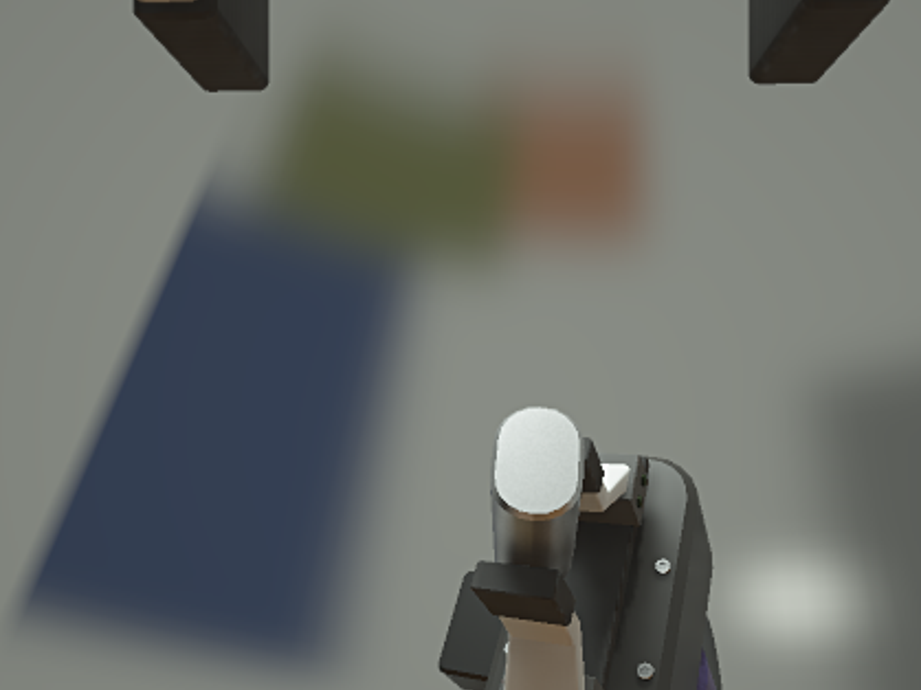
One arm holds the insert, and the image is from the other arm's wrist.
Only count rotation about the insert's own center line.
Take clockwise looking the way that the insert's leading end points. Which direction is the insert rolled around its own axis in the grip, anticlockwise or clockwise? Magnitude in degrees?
10° clockwise
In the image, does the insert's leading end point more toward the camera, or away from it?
Toward
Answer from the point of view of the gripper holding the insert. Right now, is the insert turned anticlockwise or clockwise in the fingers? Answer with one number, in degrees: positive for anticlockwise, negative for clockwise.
-10
